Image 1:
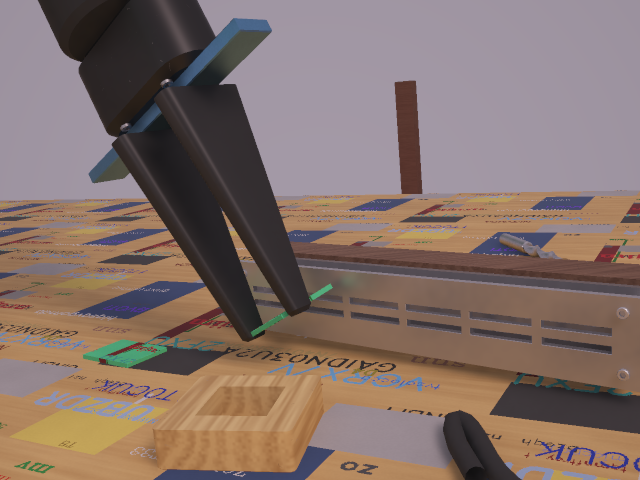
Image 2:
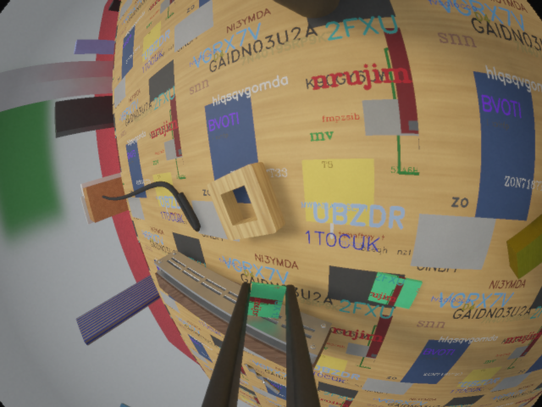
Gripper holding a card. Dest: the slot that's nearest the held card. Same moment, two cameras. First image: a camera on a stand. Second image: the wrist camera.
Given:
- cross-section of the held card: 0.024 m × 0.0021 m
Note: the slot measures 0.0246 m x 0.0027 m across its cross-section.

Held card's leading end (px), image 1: (315, 295)
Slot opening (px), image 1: (319, 296)
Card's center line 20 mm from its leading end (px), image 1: (285, 313)
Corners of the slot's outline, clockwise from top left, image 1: (298, 291), (341, 296), (342, 302), (298, 297)
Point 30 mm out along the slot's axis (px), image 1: (275, 315)
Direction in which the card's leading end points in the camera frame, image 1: [0.63, -0.34, 0.70]
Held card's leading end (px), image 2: (262, 316)
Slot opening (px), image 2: (263, 316)
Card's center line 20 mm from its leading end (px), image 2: (266, 297)
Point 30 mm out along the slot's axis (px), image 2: (264, 291)
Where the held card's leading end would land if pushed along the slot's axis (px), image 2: (262, 318)
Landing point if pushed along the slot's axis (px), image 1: (319, 293)

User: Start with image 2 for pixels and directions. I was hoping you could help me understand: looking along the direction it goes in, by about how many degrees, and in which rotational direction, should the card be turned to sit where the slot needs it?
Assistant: 28.6° clockwise

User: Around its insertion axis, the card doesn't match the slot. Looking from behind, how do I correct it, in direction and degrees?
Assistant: Clockwise by 28.6°

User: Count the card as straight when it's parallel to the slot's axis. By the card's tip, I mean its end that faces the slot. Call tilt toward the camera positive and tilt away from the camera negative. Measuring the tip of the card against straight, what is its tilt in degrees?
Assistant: +6.4°

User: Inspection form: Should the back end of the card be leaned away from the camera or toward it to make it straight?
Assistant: The back end should be leaned 6.4° toward the camera.
